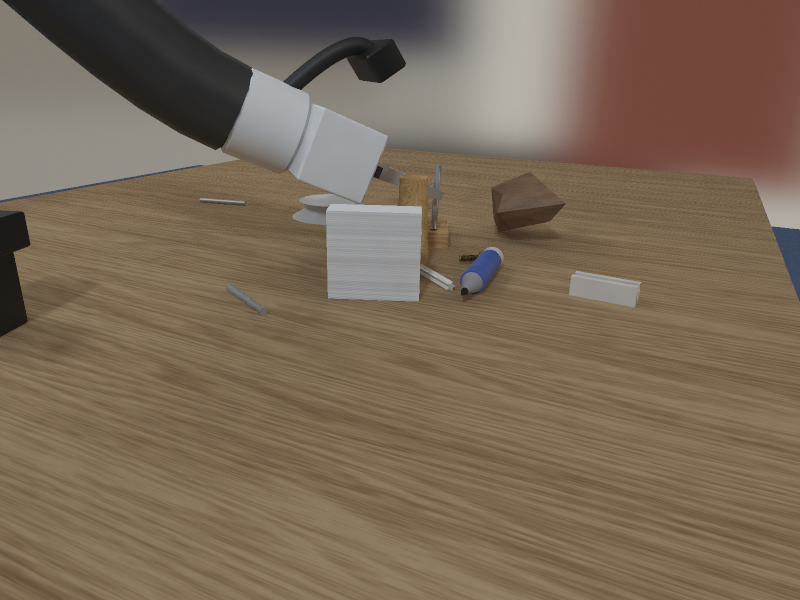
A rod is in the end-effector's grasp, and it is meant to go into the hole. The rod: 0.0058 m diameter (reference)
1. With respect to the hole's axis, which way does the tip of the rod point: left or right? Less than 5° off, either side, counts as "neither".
neither

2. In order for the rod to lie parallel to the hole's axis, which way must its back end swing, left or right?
left

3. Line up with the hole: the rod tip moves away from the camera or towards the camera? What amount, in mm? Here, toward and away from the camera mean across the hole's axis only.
Can't tell exactly from this view: probably between 2.0 mm towards and 14.0 mm away. I'd look again from closer, or from another side.
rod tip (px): (433, 228)
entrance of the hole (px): (433, 229)
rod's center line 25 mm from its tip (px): (435, 201)
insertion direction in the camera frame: [-0.02, 0.94, 0.35]
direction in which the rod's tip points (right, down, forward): [-0.06, 0.93, 0.35]
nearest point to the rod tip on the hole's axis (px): (433, 227)
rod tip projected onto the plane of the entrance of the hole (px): (433, 229)
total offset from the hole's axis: 0.8 mm
